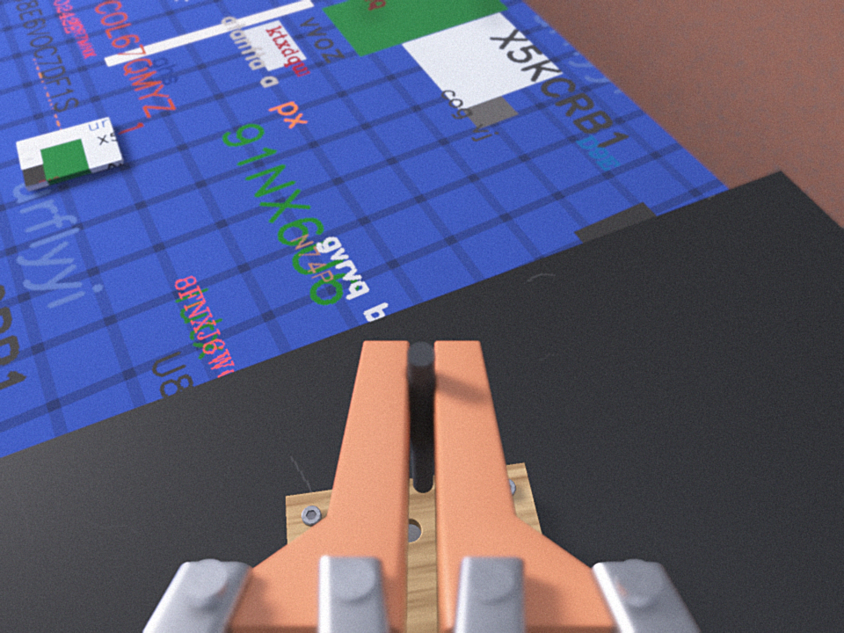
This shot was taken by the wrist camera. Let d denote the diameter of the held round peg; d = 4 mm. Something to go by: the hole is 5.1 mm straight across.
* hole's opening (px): [410, 530]
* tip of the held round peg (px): [423, 483]
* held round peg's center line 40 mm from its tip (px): [421, 381]
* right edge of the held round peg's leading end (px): [433, 483]
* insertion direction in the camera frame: [0.00, 0.57, 0.82]
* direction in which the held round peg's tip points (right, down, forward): [0.01, 0.57, 0.82]
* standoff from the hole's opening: 0.0193 m
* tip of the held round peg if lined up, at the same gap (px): [408, 497]
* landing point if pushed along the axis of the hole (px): [422, 517]
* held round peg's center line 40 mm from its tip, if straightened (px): [423, 381]
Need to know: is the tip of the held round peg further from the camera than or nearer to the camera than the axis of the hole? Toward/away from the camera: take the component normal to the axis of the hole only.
further
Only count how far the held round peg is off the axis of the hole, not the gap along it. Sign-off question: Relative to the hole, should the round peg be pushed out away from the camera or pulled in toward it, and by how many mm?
In toward the camera, 2.9 mm
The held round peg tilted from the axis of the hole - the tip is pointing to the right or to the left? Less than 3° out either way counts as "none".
none
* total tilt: 0°
